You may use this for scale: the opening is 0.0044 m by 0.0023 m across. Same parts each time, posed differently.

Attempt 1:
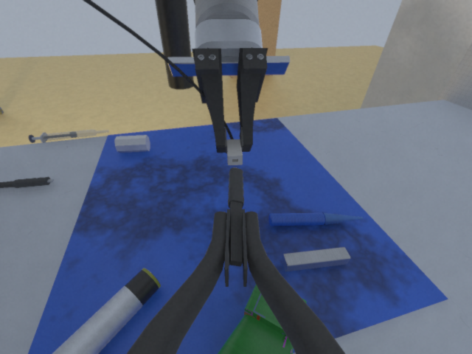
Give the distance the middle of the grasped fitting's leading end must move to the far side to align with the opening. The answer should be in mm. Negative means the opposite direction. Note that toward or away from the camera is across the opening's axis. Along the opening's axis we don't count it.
-1.2
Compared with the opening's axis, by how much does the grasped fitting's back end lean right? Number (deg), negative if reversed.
-4
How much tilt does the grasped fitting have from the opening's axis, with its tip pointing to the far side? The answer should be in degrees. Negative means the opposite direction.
3
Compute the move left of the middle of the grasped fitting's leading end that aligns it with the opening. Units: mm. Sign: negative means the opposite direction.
-0.2
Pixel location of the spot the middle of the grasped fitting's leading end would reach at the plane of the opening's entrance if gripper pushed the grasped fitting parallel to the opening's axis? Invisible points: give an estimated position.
(235, 161)

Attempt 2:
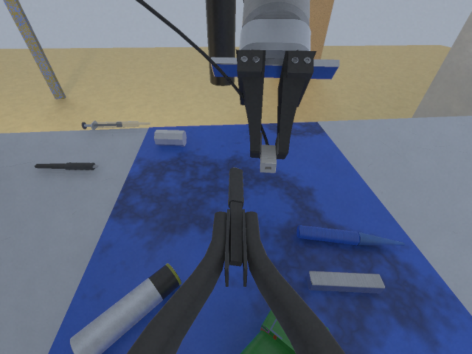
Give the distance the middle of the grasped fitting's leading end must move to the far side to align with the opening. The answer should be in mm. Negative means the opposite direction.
-1.0
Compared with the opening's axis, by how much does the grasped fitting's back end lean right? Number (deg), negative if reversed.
6
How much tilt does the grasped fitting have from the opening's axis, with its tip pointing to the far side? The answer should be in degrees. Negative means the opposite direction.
4
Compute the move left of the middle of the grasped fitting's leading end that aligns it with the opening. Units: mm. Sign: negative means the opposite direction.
-22.4
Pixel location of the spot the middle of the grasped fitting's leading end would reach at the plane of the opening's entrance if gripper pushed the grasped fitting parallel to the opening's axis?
(236, 166)

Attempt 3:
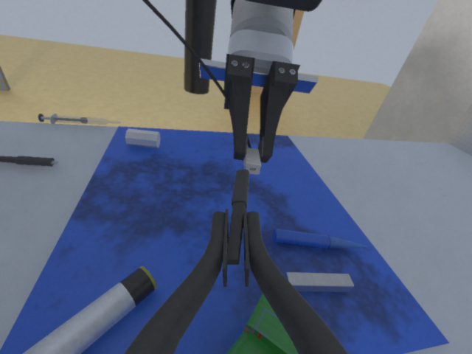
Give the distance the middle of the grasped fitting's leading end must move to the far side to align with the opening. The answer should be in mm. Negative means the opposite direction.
1.6
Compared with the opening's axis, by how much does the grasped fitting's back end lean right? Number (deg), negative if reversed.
-5
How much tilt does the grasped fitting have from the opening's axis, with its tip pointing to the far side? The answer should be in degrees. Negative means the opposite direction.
2
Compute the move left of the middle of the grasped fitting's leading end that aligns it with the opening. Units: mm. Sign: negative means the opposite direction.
-6.7
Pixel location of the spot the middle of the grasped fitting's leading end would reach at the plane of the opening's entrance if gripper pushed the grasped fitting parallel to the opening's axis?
(243, 168)

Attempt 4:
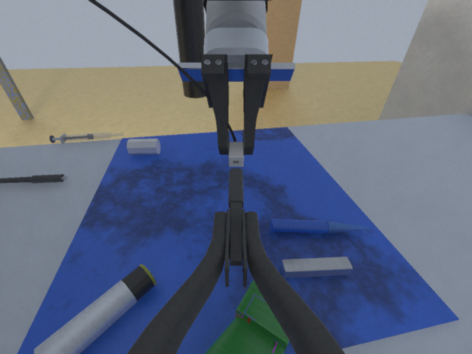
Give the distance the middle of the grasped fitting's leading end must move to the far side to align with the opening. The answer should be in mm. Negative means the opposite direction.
0.1
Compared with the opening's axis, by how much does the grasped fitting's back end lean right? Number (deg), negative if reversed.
0
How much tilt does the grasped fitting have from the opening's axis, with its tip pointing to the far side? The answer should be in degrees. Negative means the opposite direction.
0
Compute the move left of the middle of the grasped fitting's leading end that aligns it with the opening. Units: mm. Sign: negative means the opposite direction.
-0.1
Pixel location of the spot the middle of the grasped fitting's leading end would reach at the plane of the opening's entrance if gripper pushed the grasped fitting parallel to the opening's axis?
(235, 161)

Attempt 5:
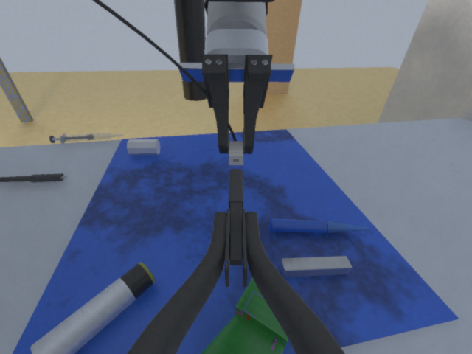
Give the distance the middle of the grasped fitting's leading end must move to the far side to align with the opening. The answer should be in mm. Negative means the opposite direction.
-1.2
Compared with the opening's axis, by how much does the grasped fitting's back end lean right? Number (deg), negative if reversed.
0
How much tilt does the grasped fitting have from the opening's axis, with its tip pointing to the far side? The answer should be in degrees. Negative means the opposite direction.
0
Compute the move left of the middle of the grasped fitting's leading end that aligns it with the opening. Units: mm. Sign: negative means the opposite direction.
0.0
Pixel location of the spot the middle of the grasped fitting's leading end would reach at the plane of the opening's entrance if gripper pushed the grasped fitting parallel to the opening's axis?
(235, 161)

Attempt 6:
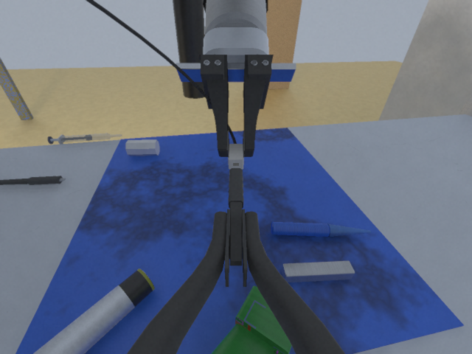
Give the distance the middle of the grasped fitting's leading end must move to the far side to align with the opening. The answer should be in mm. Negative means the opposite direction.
0.0
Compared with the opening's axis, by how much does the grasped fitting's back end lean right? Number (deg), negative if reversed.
0
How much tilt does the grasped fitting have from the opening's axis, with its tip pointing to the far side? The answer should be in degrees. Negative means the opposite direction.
0
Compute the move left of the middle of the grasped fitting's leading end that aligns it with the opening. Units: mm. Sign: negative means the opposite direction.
0.0
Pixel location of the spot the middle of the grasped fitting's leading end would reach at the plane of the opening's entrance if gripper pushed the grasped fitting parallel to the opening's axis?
(235, 164)

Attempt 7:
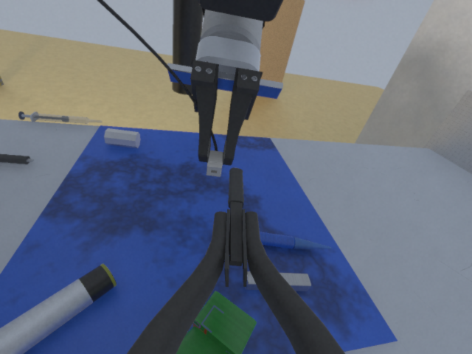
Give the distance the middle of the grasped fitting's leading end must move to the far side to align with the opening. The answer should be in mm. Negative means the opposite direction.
8.4
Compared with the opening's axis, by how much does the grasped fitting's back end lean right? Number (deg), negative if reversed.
0
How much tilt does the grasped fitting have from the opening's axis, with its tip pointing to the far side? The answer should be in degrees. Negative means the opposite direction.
0
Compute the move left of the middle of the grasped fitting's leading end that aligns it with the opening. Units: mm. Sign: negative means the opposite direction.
15.7
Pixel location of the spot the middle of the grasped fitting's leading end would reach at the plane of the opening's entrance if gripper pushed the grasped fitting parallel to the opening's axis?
(236, 163)

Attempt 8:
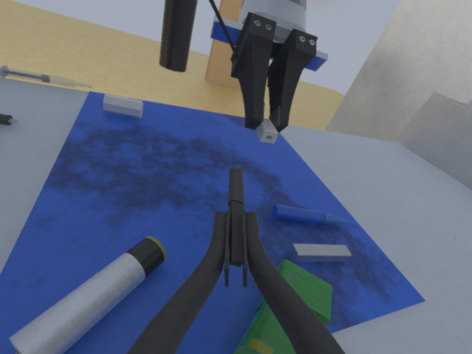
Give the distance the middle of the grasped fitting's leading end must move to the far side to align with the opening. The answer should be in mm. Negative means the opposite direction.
-9.1
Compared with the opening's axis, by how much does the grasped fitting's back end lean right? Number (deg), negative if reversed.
-6
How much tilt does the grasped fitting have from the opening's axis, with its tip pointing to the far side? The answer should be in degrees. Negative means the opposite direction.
4
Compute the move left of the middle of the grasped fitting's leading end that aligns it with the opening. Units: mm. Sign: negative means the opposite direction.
-29.1
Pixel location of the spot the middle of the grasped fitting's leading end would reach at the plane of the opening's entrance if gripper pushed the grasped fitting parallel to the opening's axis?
(234, 161)
